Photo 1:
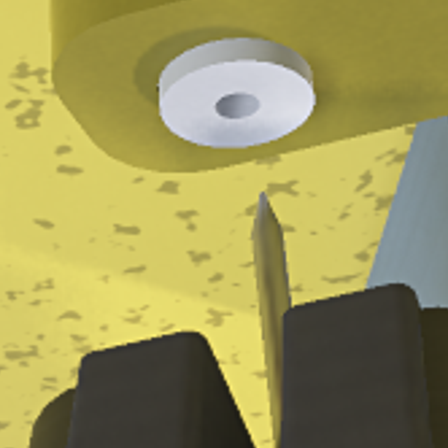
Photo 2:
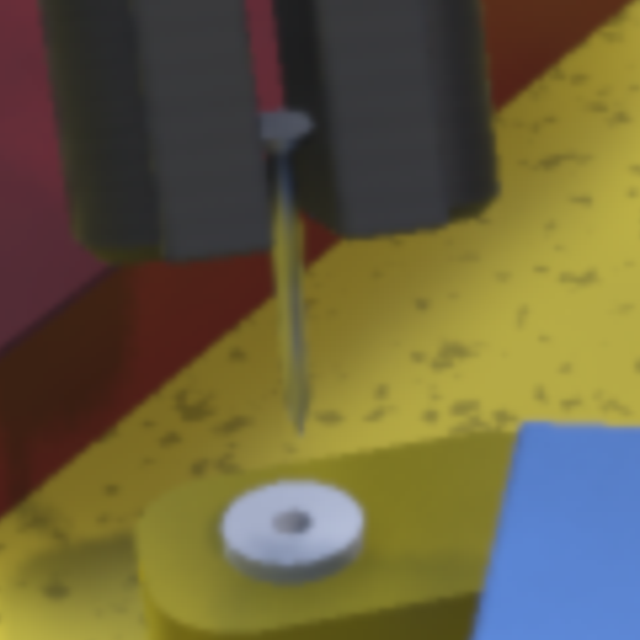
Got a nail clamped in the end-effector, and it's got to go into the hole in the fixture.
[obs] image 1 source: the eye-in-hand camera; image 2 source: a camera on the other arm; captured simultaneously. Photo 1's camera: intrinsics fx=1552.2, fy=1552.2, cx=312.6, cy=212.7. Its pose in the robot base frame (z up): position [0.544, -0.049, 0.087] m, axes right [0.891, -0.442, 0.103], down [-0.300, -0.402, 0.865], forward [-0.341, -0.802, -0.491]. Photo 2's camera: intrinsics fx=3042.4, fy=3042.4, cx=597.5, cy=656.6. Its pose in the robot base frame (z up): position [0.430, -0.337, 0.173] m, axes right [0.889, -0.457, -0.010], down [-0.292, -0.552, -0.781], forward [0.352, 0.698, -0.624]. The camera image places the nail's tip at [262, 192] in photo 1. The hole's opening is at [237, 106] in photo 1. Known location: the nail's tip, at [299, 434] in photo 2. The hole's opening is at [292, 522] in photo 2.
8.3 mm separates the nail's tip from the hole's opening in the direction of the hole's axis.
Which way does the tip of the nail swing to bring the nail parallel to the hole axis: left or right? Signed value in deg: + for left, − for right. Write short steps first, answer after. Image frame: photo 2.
Tip at [299, 434]
20 mm back along its center line: [285, 220]
If it were straight, that would be at [281, 226]
The difference has a component of 3.7 px right
At about 12.67 px/mm, that's 3.7 / 12.67 = 0.3 mm
Its rear end leans asin(0.3 / 20) = 1° that way, so its tip points left
=> -1
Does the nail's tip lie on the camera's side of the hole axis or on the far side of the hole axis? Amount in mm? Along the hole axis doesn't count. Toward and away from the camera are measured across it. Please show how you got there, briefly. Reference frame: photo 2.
Photo 2: tip at [299, 434], hole at [292, 522]
Photo 1: tip at [262, 192], hole at [237, 106]
Let g be the gap along the axis, d the offset away from photo 2's camera, and s the offset to the right in photo 2
s ≈ 1.3 mm
In photo 2 it looks 7.2 mm out along the axis: 0.81 g + 0.59 d = 7.2
In photo 1 it looks 6.5 mm out along the axis: 0.83 g - 0.55 d - 0.06 s = 6.5
Solving: g = 8.4 mm, d = 0.7 mm
=> far side, 0.7 mm
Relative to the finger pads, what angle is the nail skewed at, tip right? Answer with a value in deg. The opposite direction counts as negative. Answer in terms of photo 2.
0
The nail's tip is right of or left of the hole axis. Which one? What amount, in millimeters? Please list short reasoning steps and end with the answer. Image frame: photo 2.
Tip at [299, 434], hole at [292, 522]
Gap along the axis ≈ 8.3 mm
Pushed straight in, it lands at [306, 516]
Its miss has a component of 15.2 px right
Scale that way ≈ 11.84 px/mm
Offset = 15.2 / 11.84 = 1.3 mm
=> right, 1.3 mm
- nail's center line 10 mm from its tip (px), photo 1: [276, 312]
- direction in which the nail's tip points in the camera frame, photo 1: [-0.11, -0.84, 0.53]
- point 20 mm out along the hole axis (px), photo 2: [274, 321]
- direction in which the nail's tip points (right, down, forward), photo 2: [0.00, 0.81, 0.59]
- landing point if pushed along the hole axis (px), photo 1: [252, 98]
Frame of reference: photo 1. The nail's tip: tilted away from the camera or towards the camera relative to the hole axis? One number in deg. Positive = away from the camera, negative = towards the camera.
2
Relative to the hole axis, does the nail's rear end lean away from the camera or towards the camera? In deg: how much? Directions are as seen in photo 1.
towards, 2°
